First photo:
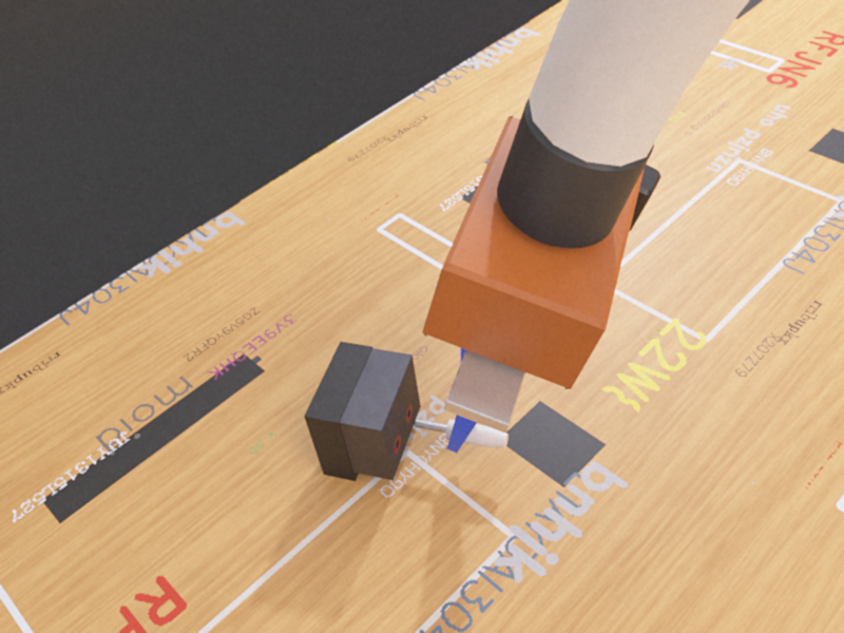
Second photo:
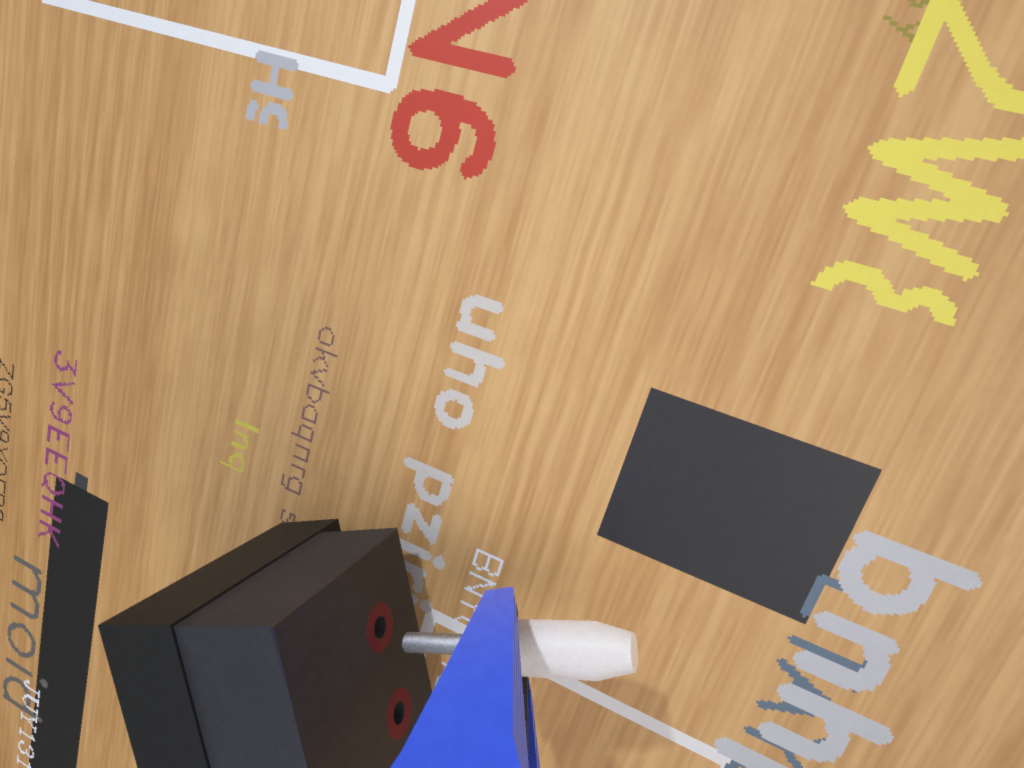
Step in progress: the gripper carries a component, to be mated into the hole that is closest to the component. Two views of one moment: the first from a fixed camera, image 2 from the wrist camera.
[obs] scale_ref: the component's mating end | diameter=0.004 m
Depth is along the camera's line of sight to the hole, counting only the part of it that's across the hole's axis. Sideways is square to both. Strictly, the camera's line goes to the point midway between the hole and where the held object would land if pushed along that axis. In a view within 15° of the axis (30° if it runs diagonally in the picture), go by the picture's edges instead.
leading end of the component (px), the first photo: (415, 423)
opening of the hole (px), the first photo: (409, 413)
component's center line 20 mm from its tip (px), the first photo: (452, 430)
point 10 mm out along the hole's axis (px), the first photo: (427, 417)
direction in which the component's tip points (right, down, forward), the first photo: [-0.94, -0.14, 0.30]
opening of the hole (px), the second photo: (380, 627)
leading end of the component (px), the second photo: (405, 642)
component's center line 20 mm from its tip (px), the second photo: (493, 645)
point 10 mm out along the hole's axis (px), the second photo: (422, 627)
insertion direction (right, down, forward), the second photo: [-0.93, 0.13, 0.34]
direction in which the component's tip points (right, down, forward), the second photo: [-0.93, 0.11, 0.36]
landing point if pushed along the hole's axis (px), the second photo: (387, 641)
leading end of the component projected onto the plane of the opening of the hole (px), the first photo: (407, 421)

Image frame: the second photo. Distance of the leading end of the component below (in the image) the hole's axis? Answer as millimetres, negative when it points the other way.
+2.8

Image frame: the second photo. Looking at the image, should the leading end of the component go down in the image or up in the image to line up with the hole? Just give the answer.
up

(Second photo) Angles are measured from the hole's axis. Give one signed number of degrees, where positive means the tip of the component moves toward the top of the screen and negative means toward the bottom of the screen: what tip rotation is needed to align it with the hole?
-2

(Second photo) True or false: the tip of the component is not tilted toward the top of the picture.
False

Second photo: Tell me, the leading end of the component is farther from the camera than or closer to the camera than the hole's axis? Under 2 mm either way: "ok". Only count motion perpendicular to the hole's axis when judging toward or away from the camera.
farther

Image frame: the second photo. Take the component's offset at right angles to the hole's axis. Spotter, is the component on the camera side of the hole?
No
